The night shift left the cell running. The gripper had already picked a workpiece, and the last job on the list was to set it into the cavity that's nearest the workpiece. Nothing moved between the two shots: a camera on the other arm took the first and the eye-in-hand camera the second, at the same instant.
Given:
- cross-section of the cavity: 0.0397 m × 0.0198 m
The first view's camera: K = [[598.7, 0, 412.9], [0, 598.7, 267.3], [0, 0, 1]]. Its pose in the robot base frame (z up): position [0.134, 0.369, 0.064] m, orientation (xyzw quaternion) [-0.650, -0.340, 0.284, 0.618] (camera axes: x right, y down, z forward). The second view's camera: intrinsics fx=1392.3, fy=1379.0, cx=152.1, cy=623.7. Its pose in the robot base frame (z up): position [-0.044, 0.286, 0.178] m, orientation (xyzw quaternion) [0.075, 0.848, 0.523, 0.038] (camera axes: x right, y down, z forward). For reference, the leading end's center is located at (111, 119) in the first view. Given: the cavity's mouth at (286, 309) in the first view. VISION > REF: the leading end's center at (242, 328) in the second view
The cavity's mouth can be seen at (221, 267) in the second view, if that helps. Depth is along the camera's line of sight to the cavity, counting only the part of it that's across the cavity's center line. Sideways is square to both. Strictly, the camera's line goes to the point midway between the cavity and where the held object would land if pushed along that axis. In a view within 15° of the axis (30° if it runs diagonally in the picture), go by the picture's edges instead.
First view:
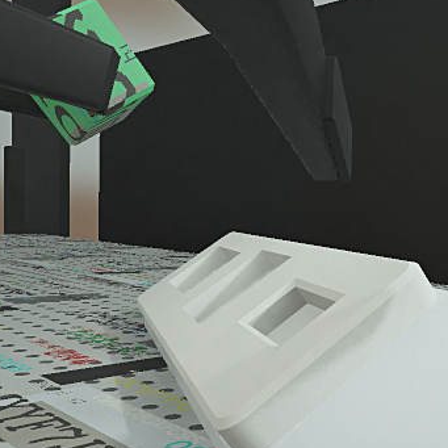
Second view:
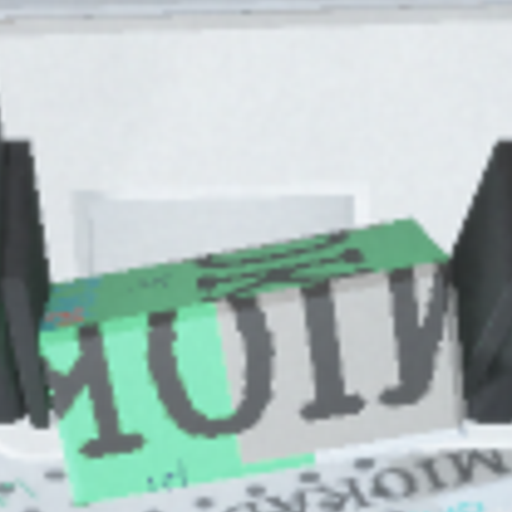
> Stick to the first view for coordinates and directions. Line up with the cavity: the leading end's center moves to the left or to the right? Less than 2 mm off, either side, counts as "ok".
Right

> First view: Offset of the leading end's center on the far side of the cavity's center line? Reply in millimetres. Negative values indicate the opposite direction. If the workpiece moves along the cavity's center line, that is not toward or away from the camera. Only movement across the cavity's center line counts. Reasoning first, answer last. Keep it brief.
Leading end at (111, 119), cavity at (286, 309)
Gap along the axis ≈ 68.4 mm
Pushed straight in, it lands at (266, 325)
Its miss has a component of 1.6 px nearer to the camera
Scale that way ≈ 1.03 px/mm
Offset = 1.6 / 1.03 = 1.6 mm
Answer: -1.6

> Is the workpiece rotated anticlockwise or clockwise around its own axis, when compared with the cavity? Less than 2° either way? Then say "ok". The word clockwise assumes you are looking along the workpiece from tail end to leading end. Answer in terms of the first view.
Anticlockwise

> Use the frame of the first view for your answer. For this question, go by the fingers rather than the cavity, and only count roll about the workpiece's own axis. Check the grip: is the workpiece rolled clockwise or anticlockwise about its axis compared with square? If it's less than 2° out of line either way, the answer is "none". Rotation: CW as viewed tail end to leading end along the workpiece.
Anticlockwise
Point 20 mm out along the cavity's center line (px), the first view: (247, 255)
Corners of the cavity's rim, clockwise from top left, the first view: (243, 318), (292, 281), (337, 297), (280, 343)
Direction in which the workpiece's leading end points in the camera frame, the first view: [0.48, 0.80, 0.35]
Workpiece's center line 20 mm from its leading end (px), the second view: (254, 382)
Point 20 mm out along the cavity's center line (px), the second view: (227, 297)
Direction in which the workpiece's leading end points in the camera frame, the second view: [0.00, -0.44, 0.90]
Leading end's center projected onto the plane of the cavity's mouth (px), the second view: (217, 215)

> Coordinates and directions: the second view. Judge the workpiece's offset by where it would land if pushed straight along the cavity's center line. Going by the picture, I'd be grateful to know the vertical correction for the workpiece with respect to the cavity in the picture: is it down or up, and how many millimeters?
Down, 7.6 mm
